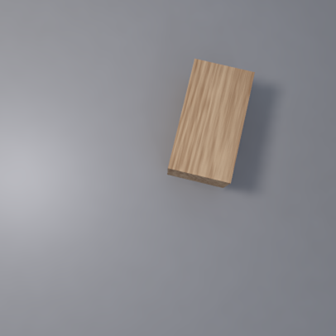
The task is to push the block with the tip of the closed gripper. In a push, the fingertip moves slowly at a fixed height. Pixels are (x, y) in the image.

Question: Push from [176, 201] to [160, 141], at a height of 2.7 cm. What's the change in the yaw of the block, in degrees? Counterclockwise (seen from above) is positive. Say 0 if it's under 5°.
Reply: -24
